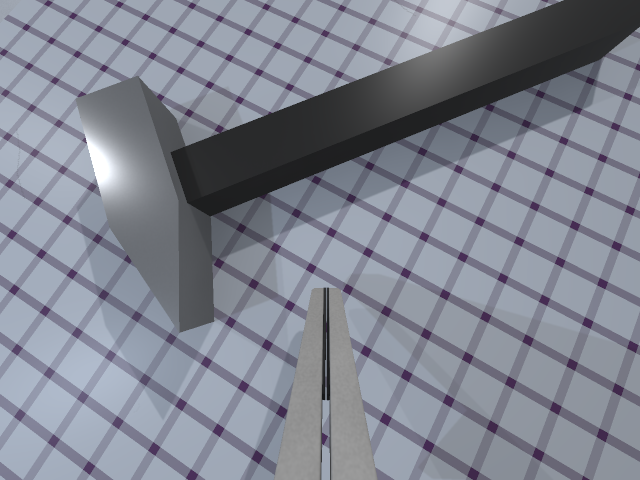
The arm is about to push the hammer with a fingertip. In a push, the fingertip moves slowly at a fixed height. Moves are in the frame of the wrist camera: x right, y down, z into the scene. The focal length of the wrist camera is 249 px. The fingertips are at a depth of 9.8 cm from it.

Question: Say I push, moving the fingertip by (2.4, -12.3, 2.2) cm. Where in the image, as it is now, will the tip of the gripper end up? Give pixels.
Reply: (374, 26)

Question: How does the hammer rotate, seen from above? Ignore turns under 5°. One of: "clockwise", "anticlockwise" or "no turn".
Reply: anticlockwise

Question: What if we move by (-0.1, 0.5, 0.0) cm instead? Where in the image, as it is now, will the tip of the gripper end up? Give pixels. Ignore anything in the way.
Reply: (322, 303)

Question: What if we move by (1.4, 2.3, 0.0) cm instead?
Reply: (362, 349)

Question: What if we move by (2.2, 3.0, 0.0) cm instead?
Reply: (382, 367)
